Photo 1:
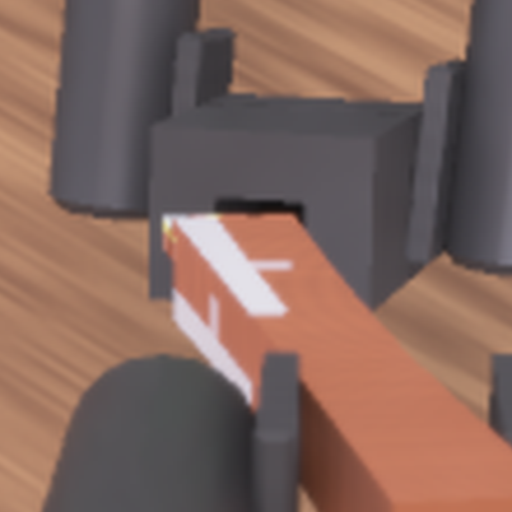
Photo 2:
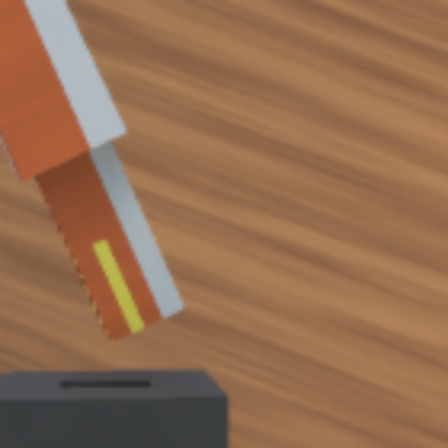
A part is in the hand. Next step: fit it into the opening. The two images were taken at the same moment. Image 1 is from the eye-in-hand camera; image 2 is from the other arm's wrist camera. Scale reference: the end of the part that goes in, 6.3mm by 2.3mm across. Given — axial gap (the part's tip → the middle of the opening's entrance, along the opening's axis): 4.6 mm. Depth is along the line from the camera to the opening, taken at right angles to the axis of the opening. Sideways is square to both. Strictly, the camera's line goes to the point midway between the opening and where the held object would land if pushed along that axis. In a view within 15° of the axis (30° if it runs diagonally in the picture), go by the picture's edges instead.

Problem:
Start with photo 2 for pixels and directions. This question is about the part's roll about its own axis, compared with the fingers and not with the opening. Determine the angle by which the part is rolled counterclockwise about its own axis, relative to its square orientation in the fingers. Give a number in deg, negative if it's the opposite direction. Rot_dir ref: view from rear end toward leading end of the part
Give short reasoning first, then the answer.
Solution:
Across its leading end, its midline runs from [110, 341] to [183, 307]
Square in the fingers, that would run from [110, 341] to [183, 307]
So it's rolled about 0°
Final answer: 0
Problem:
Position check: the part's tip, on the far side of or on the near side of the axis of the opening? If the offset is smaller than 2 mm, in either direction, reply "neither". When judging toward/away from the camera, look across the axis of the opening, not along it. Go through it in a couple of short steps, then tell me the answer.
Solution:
Photo 2: leading end at [146, 324], opening at [105, 384]
Photo 1: leading end at [202, 229], opening at [260, 220]
Let g be the gap along the axis, d the offset away from photo 2's camera, and s the offset to the right in photo 2
s ≈ 3.2 mm
In photo 2 it looks 4.6 mm out along the axis: 0.99 g + 0.16 d = 4.6
In photo 1 it looks -1.7 mm across the axis (down is positive): 0.77 d - 0.63 s = -1.7
Solving: g = 4.6 mm, d = 0.4 mm
Final answer: neither
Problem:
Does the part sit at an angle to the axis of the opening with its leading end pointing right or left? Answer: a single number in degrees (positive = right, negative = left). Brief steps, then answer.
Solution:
Leading end at [146, 324]
20 mm back along its center line: [39, 85]
If it were straight, that would be at [148, 60]
The difference has a component of 108.7 px left
At about 13.17 px/mm, that's 108.7 / 13.17 = 8.3 mm
Its rear end leans asin(8.3 / 20) = 25° that way, so its leading end points right
Final answer: +25
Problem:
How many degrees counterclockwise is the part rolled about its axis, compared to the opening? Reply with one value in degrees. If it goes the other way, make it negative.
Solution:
+1
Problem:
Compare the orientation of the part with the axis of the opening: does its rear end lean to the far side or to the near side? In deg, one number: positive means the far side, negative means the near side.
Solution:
-1
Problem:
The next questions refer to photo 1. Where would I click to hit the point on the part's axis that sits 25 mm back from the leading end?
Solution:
[259, 299]
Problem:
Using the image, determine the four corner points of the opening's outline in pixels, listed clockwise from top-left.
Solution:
[215, 197], [306, 202], [305, 243], [214, 237]
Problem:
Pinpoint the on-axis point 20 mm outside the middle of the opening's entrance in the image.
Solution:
[189, 263]
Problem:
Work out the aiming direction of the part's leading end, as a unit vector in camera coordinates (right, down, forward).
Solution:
[-0.21, -0.26, 0.94]
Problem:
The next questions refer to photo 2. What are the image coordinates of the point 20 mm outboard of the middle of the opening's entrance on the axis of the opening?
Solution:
[105, 123]
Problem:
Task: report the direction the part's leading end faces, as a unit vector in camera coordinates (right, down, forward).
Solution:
[0.42, 0.88, 0.25]
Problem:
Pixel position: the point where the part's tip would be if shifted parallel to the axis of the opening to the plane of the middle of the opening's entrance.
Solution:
[146, 383]
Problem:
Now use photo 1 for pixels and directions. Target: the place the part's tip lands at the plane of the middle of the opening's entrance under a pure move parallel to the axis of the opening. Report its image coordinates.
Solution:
[218, 219]
